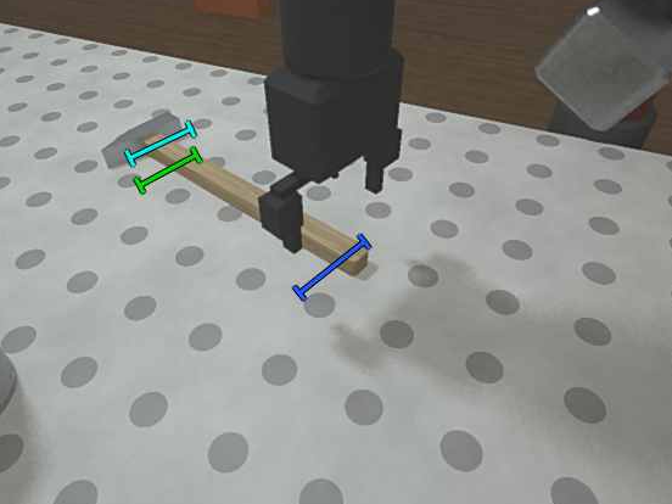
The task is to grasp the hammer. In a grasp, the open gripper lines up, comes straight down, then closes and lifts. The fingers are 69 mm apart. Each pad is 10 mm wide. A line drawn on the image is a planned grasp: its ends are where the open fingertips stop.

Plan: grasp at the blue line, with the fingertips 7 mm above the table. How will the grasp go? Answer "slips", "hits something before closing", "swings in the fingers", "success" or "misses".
swings in the fingers
